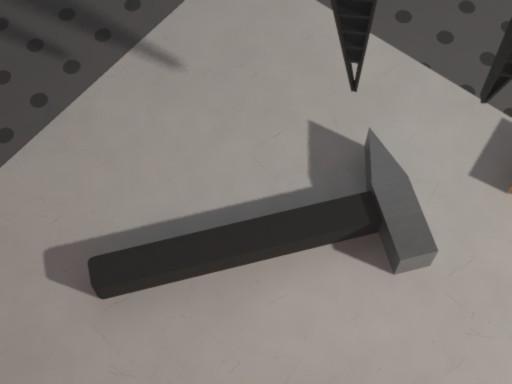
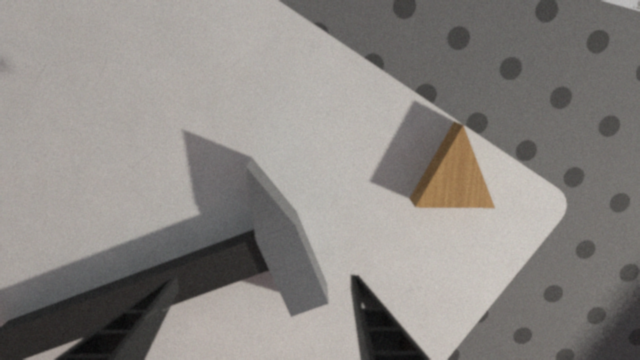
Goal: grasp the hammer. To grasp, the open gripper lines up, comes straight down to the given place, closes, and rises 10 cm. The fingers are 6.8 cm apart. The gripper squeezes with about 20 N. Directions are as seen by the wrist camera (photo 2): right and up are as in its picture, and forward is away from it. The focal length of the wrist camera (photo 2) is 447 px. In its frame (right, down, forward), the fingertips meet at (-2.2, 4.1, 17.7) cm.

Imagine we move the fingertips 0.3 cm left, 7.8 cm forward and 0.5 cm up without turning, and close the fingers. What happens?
The fingers miss it, and close on air.
